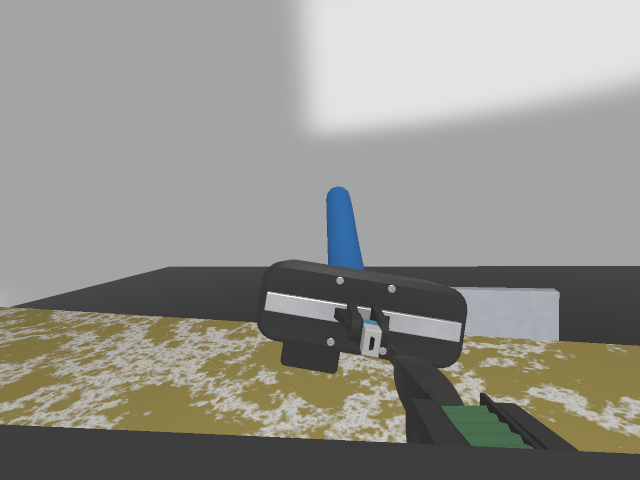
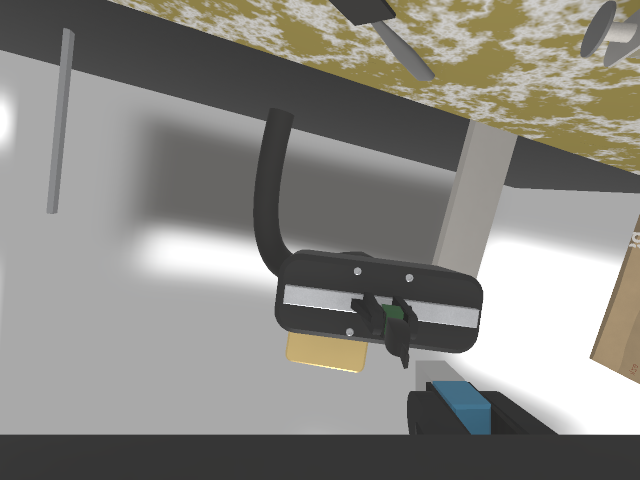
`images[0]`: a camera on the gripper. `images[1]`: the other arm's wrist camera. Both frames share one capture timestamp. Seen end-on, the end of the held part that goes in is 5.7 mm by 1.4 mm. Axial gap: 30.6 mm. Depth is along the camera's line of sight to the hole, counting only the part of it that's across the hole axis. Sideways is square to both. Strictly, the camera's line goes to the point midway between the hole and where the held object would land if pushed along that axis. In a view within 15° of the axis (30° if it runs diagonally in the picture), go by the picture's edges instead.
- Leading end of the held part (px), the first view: (390, 351)
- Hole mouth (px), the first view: (371, 343)
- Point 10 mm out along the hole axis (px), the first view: (374, 350)
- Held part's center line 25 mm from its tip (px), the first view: (415, 381)
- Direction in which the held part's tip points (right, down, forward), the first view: [-0.07, 0.00, 1.00]
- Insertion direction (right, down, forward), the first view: [0.05, 0.04, 1.00]
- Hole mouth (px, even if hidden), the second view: (429, 382)
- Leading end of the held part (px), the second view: (406, 361)
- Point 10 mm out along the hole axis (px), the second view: (417, 367)
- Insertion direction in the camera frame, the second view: [0.01, 0.00, -1.00]
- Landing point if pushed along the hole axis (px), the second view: (438, 404)
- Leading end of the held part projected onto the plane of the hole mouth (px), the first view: (379, 331)
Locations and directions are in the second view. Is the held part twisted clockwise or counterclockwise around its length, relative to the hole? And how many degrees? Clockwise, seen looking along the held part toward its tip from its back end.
7 degrees counterclockwise
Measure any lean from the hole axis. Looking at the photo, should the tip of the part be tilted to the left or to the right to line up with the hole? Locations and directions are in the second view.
To the right.
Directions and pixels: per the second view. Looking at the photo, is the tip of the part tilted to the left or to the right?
To the left.
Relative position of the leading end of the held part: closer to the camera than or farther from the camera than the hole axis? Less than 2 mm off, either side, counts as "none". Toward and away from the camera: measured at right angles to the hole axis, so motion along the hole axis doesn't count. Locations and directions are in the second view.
Farther
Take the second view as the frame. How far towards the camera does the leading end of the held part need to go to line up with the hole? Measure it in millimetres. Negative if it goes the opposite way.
6.3
